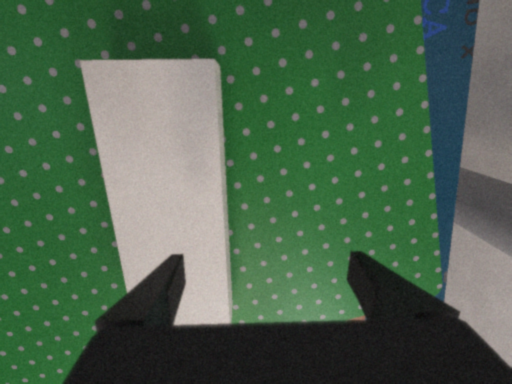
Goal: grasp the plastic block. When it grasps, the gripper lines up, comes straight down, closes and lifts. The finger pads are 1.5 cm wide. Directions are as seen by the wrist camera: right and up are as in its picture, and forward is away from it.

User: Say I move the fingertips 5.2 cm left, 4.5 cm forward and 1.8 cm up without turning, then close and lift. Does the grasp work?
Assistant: Yes.

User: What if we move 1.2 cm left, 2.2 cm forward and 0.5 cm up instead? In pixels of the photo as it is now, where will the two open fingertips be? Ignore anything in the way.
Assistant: (172, 245) and (310, 243)

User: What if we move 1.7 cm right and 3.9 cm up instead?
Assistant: (225, 175) and (388, 174)

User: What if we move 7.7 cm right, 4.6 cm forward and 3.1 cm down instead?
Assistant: (335, 300) and (450, 297)
